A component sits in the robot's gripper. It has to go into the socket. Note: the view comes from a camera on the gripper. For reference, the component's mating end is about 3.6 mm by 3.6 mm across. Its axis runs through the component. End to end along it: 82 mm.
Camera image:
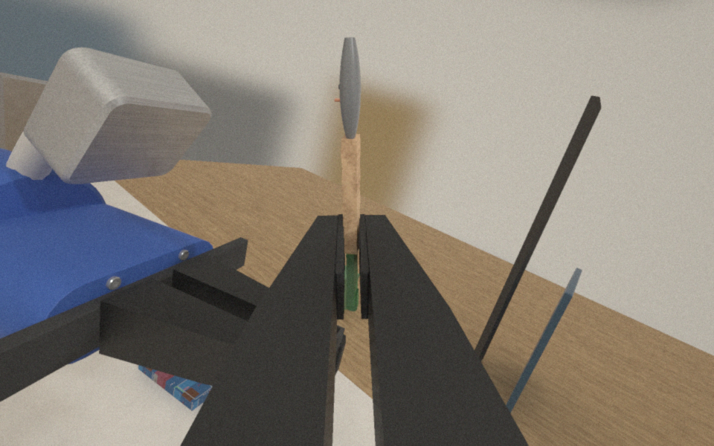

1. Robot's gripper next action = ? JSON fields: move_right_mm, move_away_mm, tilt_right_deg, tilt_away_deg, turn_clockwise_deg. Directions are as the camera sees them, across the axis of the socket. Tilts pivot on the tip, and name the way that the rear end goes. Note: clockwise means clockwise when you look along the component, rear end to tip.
{"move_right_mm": -4.4, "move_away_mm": 3.2, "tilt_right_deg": 13, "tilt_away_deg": 16, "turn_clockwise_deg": 10}
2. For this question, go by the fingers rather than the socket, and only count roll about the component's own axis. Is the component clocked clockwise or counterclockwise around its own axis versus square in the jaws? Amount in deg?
Hard to tell from this view: probably between 21° clockwise and 19° counterclockwise. I'd look again from closer, or from another side.
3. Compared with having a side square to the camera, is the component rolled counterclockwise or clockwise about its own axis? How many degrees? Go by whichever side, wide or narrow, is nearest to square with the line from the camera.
Unclear from this view: probably between 38° clockwise and 2° counterclockwise. A closer look or another angle would help.
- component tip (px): [352, 309]
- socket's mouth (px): [333, 328]
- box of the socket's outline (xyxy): [326, 323, 340, 333]
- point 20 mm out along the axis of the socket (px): [347, 280]
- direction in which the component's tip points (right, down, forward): [0.00, 0.85, 0.52]
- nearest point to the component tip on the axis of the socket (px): [341, 301]
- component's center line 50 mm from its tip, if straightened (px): [396, 167]
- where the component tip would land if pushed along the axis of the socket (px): [344, 337]
